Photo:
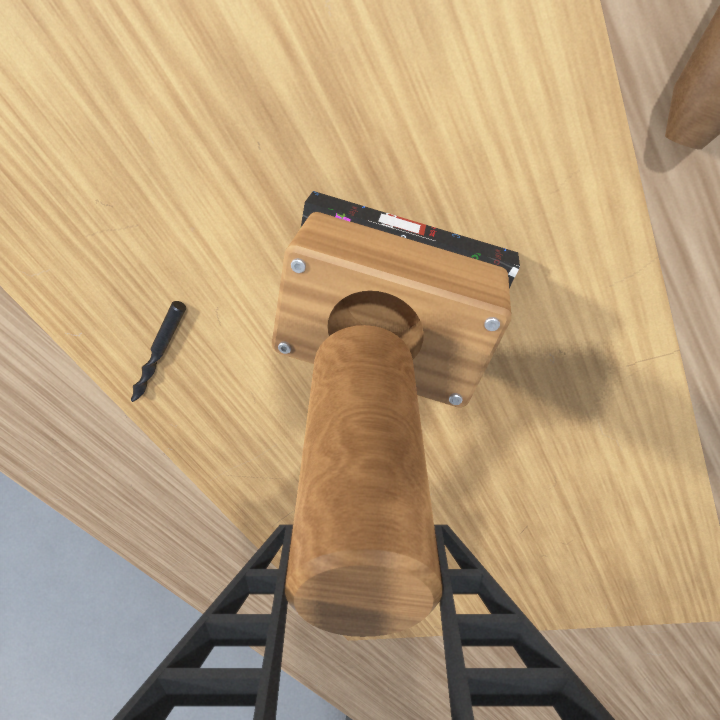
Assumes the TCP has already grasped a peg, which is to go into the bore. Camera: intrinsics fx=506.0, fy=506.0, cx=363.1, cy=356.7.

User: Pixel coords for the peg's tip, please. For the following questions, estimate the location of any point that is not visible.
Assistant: (363, 362)
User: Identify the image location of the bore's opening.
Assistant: (374, 333)
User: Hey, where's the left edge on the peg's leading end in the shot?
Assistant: (321, 355)
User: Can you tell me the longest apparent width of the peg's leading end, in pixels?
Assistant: 85 px
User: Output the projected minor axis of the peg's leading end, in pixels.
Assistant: 67 px
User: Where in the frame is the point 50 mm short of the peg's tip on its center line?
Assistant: (363, 484)
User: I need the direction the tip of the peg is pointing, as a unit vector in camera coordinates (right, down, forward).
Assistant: [0.00, -0.60, 0.80]
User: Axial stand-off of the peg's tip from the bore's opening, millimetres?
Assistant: 10.9 mm
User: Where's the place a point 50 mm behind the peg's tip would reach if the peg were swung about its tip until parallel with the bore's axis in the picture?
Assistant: (327, 484)
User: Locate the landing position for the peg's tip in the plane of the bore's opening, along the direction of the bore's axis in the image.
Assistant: (369, 343)
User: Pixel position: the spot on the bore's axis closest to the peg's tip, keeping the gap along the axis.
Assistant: (369, 352)
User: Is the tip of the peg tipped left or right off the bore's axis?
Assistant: left
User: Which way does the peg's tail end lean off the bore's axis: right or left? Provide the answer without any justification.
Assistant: right
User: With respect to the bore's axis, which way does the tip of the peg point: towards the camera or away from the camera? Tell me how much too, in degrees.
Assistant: away, 3.2°
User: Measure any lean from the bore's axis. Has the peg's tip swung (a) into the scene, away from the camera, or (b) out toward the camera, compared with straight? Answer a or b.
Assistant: a
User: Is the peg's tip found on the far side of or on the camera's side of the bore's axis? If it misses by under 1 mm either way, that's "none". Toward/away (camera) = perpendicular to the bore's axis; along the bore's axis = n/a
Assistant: far side
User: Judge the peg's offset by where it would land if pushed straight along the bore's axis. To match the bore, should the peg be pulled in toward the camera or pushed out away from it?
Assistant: Pulled in
